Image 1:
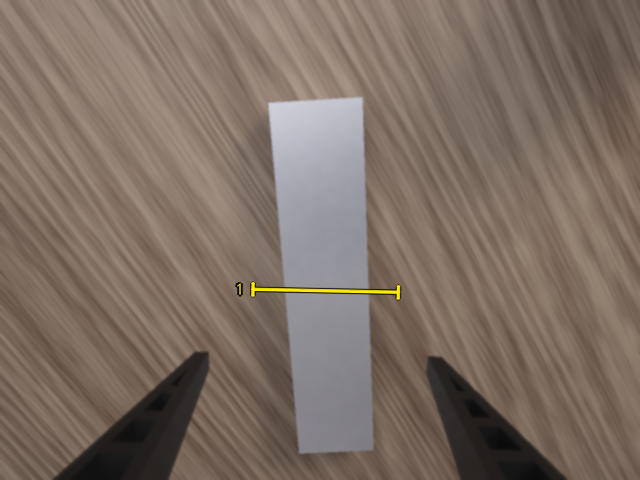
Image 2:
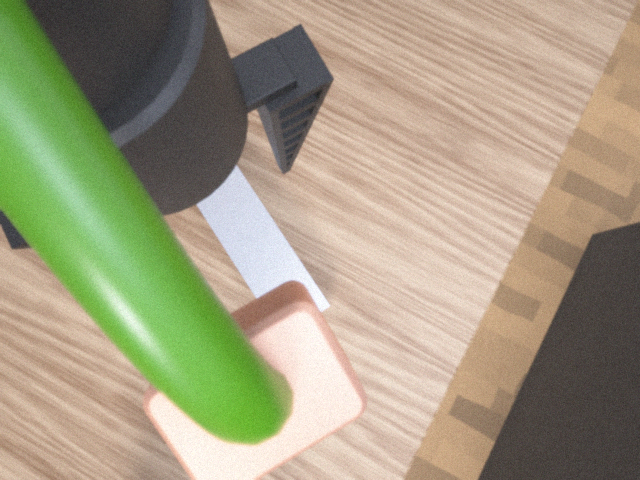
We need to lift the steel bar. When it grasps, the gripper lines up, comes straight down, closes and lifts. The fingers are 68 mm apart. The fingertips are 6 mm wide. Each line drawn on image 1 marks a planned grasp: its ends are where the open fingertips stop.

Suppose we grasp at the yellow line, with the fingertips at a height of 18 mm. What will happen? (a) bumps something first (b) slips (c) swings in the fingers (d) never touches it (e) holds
e
